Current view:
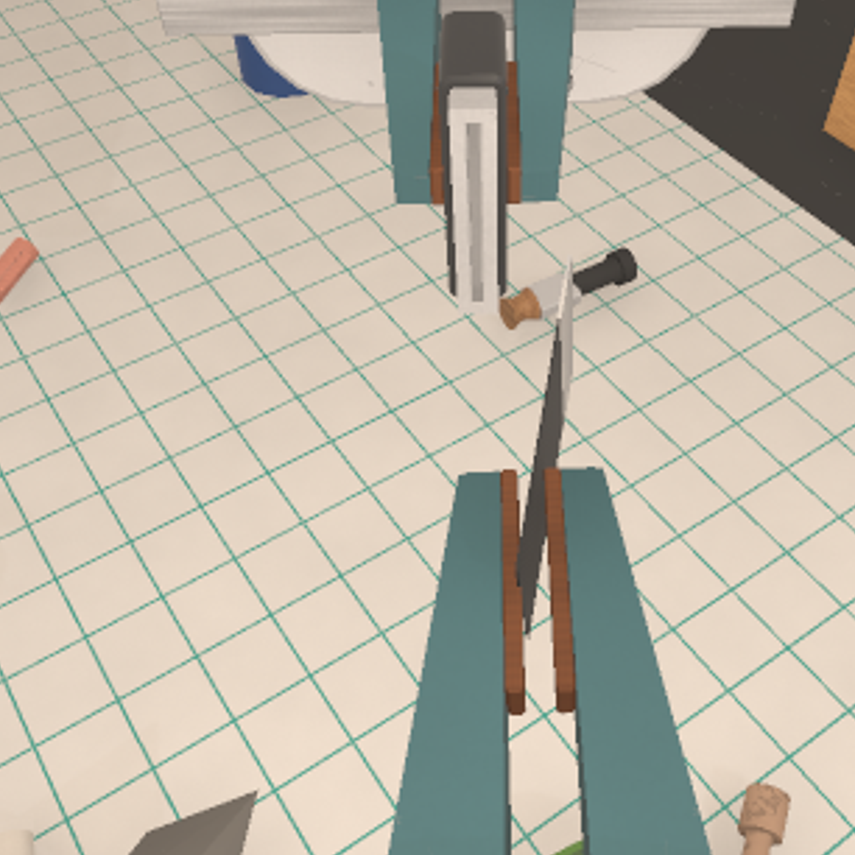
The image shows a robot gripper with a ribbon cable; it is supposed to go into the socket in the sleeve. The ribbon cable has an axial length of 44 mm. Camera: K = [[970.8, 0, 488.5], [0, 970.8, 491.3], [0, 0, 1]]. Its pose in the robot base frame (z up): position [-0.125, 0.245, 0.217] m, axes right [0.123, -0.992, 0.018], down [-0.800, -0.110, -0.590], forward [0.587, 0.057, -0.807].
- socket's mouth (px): (475, 221)
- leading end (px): (570, 317)
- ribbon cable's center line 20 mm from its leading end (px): (550, 440)
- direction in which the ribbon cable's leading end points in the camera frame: [0.17, -0.90, 0.39]
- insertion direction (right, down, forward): [-0.01, -0.78, 0.63]
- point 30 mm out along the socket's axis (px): (475, 370)
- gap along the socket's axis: 0.0094 m
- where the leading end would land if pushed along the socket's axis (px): (566, 275)

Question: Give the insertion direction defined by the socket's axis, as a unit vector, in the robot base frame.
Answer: [0.99, 0.13, -0.05]

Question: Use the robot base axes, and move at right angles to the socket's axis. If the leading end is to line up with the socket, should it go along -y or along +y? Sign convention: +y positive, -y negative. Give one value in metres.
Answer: 0.0136

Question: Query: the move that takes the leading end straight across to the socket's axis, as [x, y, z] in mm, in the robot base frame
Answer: [-1.3, 13.6, 9.3]

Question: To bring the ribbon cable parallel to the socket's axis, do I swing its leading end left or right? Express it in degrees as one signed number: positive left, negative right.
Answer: 11

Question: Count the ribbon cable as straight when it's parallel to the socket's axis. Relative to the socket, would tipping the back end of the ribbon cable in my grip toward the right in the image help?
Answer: Yes

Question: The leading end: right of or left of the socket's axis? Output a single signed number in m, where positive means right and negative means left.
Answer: 0.0128

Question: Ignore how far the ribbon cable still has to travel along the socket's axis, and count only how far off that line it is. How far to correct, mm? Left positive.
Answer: 12.8 mm

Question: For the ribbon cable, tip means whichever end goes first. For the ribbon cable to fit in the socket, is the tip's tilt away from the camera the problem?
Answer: No

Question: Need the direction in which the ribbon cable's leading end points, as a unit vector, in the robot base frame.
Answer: [0.97, -0.05, 0.22]

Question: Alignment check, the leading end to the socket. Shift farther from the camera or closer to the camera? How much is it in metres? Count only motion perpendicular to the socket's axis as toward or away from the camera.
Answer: 0.0104 m closer

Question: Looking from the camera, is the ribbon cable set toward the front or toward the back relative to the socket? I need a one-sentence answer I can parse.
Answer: It is set toward the back.

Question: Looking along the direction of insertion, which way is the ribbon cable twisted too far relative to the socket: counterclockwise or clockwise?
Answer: counterclockwise

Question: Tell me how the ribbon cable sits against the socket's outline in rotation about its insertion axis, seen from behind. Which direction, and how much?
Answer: Counterclockwise, 3 degrees
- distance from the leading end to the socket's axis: 0.0165 m
